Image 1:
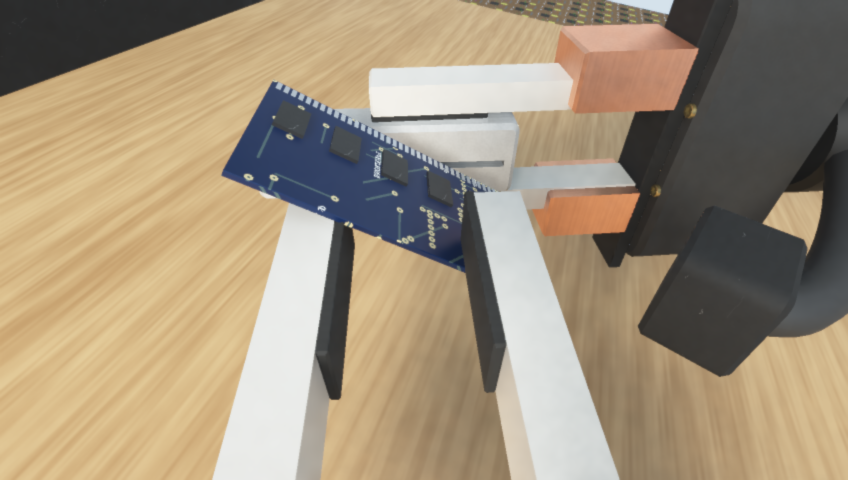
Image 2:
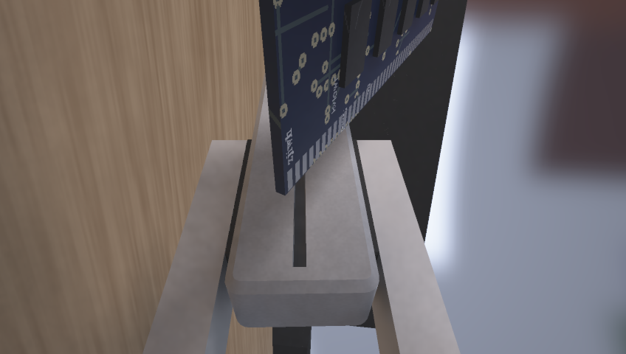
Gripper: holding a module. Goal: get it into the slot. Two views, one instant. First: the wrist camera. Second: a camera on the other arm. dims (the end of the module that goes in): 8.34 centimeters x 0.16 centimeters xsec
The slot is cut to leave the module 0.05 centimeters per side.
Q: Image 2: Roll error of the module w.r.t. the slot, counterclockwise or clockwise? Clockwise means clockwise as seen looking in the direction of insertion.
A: clockwise
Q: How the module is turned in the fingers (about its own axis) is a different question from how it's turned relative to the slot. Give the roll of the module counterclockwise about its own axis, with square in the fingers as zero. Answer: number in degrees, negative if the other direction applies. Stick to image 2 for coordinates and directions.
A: -31
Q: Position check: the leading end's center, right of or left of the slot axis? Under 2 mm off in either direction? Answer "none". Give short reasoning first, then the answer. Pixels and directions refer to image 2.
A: Leading end at (382, 81), slot at (300, 136)
Gap along the axis ≈ 20.7 mm
Pushed straight in, it lands at (369, 153)
Its miss has a component of 70.6 px right
Scale that way ≈ 3.6 px/mm
Offset = 70.6 / 3.6 = 19.6 mm
Final answer: right
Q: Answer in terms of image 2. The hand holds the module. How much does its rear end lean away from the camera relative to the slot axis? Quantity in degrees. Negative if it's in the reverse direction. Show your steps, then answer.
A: If it were straight, the module would be seen about 65° from end-on
It's seen about 65° from end-on
Its rear end leans 65 - 65 = 0°
Final answer: 0
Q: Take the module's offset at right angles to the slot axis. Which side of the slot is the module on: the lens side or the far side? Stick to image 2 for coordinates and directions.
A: the lens side
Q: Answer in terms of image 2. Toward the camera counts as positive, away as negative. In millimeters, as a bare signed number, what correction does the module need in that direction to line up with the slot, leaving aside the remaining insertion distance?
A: -5.4
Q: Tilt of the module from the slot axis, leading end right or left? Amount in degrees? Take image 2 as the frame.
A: 0°
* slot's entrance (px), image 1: (388, 166)
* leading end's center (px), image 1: (410, 149)
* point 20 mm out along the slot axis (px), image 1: (387, 199)
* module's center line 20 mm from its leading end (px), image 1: (411, 188)
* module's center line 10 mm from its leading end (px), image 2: (390, 36)
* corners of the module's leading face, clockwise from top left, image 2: (424, 32), (429, 33), (292, 188), (283, 184)
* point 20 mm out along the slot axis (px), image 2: (299, 69)
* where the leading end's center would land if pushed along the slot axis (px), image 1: (408, 118)
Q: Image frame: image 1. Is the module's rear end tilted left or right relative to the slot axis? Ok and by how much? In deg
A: 1° left
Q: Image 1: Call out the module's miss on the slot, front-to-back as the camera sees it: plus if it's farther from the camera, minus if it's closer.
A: -19.1 mm
